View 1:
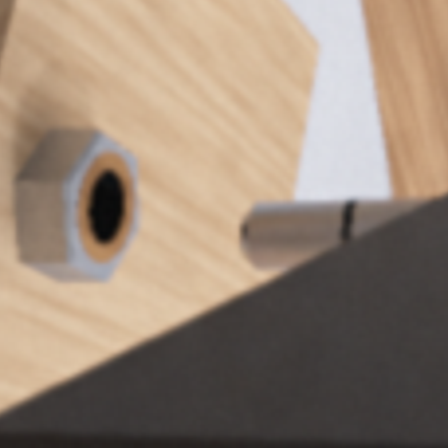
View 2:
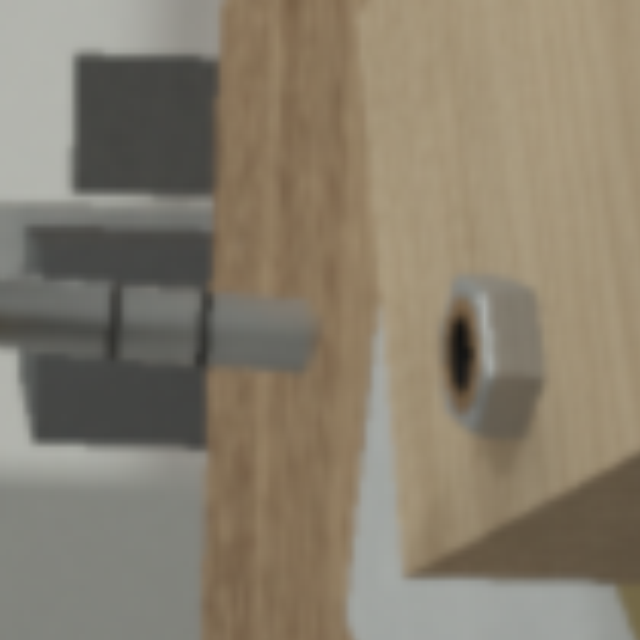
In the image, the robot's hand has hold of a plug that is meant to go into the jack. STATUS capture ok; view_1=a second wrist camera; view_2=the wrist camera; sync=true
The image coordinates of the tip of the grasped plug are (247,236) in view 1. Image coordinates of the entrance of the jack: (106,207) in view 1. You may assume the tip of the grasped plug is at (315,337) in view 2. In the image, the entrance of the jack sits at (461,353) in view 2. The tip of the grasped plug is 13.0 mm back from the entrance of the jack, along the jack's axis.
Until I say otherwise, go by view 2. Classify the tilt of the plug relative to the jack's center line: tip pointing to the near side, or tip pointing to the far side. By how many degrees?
6° to the near side
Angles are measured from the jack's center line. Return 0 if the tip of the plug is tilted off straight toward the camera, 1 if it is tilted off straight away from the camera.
0
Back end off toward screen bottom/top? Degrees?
Toward screen top, 3°
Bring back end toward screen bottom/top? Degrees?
Toward screen bottom, 3°
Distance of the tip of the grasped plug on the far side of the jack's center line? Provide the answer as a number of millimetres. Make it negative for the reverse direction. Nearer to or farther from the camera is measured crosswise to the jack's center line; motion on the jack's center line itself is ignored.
-2
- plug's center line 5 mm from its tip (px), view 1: (304,234)
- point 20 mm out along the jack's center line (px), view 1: (326,213)
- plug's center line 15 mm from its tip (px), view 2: (138,323)
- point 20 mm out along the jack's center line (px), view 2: (229,346)
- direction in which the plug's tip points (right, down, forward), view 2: [0.99, 0.07, -0.10]
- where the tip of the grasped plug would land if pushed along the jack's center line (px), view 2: (469,342)
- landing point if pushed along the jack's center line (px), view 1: (103,232)
